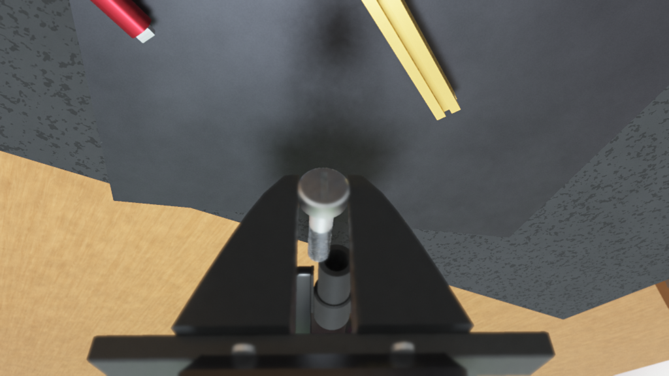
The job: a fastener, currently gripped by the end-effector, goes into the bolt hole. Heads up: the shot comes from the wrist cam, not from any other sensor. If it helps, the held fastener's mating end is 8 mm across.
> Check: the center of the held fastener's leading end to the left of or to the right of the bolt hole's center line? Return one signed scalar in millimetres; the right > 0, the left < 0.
-6.7
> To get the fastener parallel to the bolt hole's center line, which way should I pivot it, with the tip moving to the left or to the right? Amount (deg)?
1.7 deg right
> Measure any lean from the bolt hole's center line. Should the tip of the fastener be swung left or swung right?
It should be swung right.
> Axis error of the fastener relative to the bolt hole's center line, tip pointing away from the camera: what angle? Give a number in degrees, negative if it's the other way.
-0.2
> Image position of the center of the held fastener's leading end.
(318, 252)
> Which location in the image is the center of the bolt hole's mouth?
(336, 260)
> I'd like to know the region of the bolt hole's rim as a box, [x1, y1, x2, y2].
[324, 249, 349, 271]
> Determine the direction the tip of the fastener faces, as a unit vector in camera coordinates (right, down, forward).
[-0.07, 0.61, 0.79]
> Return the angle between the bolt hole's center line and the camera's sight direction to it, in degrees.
29.2
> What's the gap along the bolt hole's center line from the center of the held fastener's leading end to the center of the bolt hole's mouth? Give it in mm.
2.1 mm
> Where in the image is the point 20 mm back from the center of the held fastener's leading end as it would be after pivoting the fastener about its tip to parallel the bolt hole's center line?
(319, 221)
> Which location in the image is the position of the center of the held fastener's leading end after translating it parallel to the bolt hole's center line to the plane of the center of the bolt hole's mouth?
(318, 255)
